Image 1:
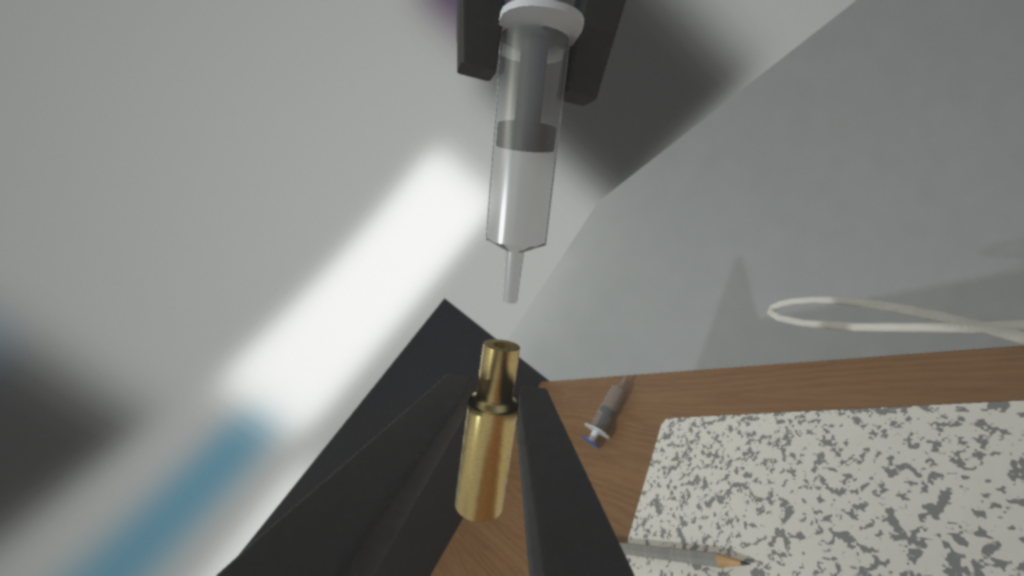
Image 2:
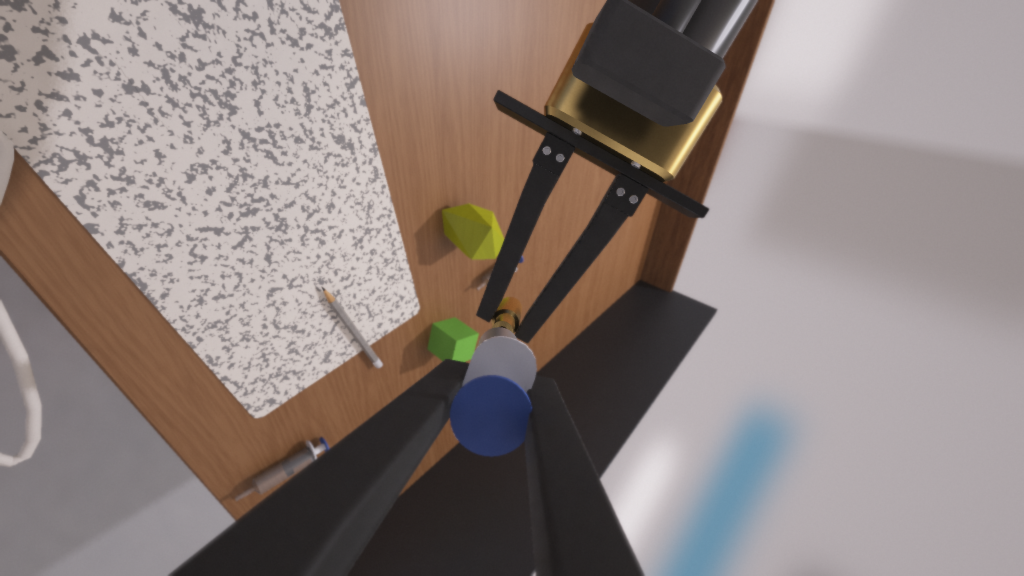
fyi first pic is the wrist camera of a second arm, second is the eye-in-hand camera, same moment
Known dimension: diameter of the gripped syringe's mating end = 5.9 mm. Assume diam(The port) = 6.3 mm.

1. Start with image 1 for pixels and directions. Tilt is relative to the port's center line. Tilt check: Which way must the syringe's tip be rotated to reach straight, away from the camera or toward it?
The tip must be rotated 5.1° toward the camera.
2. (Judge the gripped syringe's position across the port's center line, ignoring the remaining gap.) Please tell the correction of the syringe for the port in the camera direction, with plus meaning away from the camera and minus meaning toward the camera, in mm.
+1 mm
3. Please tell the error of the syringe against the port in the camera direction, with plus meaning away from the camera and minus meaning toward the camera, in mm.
-1 mm
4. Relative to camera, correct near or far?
Far
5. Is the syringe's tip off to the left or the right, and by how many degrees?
The right, 2.5°
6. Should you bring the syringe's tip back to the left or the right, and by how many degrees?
The left, 2.5°
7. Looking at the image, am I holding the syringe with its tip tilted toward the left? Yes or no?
No
